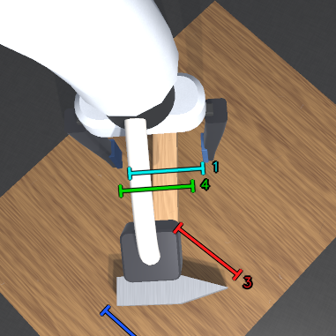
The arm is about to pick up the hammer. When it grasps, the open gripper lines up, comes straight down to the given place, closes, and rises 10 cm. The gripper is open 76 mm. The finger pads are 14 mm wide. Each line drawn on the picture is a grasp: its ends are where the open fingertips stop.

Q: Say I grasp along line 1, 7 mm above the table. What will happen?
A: It swings in the fingers, since they grip too far from its center of mass.
